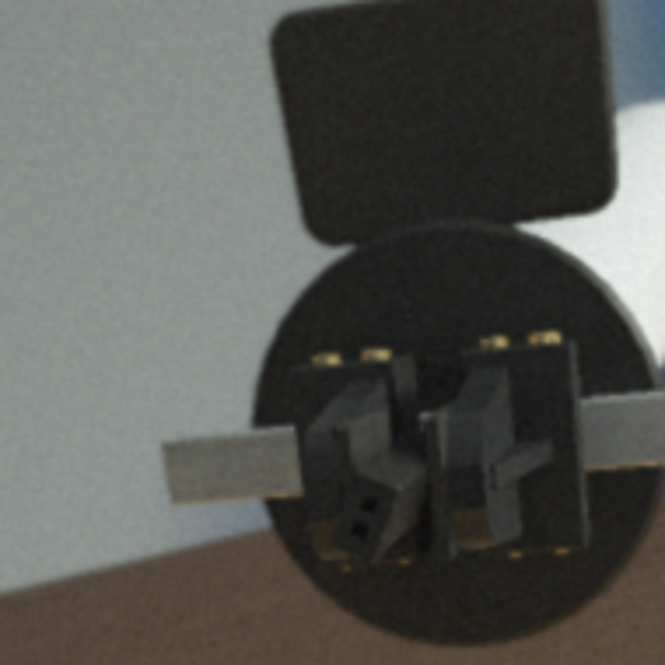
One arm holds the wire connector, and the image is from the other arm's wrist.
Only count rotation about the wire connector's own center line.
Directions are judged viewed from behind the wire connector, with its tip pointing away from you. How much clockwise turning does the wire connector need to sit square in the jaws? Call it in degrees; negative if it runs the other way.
26

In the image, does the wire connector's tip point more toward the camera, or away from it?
Toward
